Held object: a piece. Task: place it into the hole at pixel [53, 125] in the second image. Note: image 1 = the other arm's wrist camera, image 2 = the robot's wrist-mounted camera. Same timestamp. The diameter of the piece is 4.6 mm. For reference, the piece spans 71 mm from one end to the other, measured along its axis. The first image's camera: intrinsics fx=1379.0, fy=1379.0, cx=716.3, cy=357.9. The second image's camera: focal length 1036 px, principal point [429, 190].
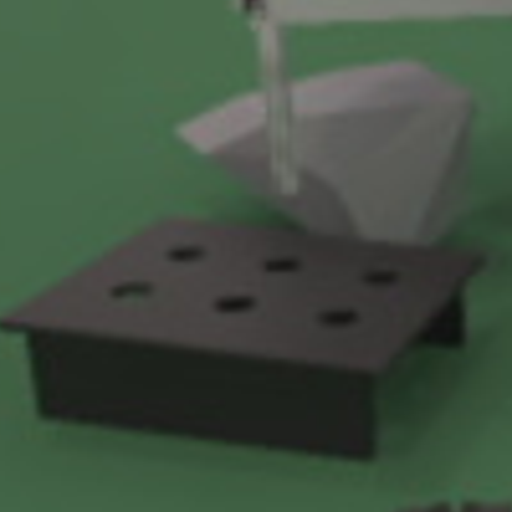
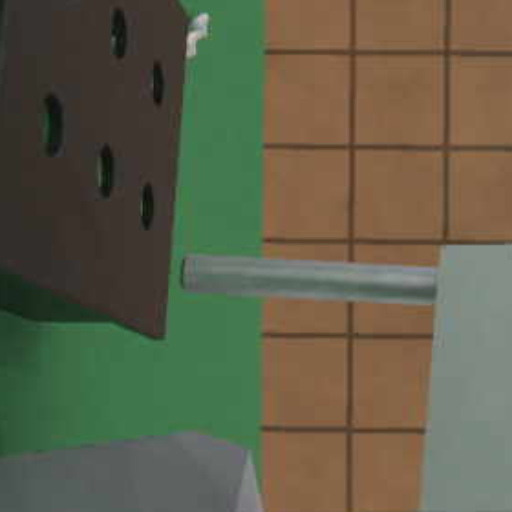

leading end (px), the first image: [288, 192]
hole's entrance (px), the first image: [380, 276]
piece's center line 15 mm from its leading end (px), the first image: [278, 109]
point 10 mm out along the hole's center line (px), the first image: [377, 221]
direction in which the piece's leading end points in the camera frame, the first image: [0.00, 0.92, 0.39]
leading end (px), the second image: [183, 272]
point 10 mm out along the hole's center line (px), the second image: [149, 126]
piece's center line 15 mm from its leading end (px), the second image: [308, 279]
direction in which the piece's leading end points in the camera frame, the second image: [-1.00, -0.06, -0.04]
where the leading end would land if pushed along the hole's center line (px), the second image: [107, 272]
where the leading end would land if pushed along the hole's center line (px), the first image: [292, 240]
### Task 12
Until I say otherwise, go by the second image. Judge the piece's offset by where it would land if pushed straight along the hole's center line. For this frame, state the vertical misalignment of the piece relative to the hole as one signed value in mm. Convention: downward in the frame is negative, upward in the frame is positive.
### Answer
-16.3 mm
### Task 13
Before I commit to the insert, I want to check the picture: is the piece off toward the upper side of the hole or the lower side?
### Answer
It's off toward the lower side in the picture.
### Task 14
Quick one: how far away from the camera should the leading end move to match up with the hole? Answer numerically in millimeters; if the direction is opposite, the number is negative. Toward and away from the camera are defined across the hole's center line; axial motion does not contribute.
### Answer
-17.9
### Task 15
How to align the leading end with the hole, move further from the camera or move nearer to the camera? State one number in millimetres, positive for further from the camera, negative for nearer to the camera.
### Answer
-17.9
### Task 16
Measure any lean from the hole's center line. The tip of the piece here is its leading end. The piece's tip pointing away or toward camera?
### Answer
toward
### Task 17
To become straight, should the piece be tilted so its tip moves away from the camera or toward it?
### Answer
It should be tilted so its tip moves away from the camera.
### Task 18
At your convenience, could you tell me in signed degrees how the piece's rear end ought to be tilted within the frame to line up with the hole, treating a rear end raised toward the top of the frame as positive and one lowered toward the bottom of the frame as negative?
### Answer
+3°
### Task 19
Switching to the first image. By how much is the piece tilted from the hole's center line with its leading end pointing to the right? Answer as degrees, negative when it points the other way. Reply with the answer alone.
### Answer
3
